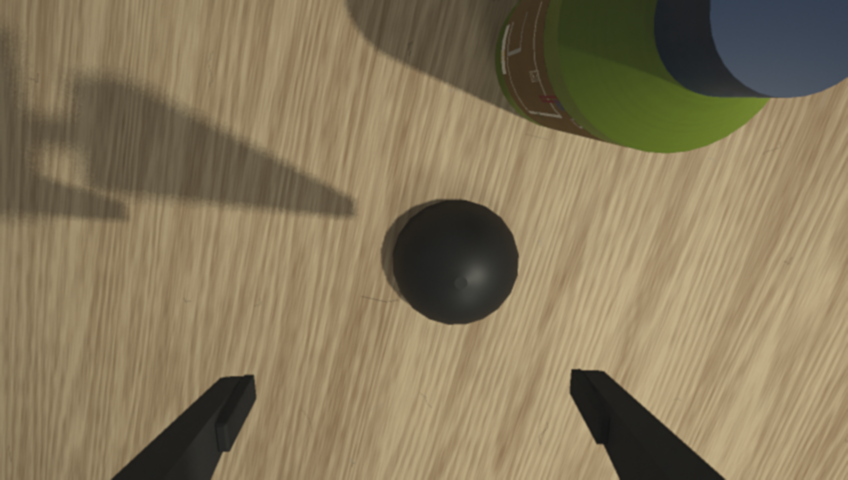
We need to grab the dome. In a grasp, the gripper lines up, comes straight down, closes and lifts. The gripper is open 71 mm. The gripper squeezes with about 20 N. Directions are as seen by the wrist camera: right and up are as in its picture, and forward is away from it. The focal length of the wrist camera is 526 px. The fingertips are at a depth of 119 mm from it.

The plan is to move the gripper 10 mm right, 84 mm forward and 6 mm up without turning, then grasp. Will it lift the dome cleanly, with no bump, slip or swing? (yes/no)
no

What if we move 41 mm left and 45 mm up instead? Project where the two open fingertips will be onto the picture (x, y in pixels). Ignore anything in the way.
(75, 185) and (390, 182)

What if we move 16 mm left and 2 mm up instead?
(184, 378) and (499, 373)

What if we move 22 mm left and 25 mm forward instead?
(204, 360) and (464, 355)

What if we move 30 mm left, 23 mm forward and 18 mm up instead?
(170, 295) and (433, 291)
